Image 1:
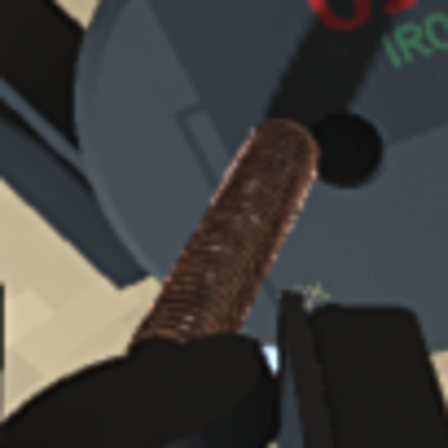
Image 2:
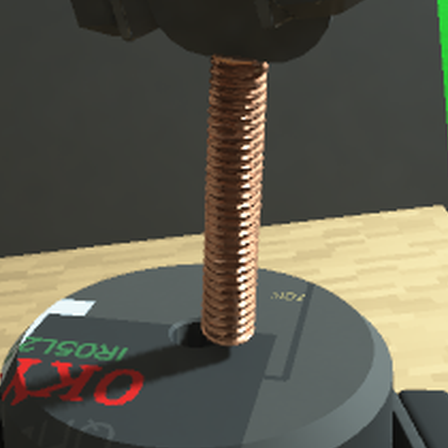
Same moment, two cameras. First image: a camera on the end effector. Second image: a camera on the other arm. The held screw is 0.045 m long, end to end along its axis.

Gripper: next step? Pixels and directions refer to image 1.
Swing the held screw's rear end 9° right and 4° farther from the camera, pivoting on its tip. Shift the held screw 4.8 mm right. Then slide it straight in.

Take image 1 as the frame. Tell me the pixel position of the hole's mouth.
(345, 149)

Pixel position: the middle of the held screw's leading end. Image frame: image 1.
(284, 152)

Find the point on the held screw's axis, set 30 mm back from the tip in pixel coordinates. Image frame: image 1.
(178, 350)

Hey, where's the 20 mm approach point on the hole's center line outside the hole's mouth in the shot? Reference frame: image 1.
(330, 296)

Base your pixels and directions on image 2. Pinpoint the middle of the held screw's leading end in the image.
(227, 330)

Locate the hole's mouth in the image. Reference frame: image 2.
(198, 331)

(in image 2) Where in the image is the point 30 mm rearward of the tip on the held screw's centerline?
(238, 78)

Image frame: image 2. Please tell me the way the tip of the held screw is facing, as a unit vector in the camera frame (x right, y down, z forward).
[-0.02, 0.95, 0.32]

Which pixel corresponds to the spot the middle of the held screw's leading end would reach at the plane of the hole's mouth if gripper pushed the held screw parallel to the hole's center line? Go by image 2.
(228, 346)

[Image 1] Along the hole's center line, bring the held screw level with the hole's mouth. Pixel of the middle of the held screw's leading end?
(286, 140)

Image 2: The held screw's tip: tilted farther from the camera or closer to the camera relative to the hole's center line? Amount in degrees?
Farther, 9°

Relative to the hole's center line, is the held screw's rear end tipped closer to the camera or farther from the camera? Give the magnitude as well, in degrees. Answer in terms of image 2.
Closer, 9°
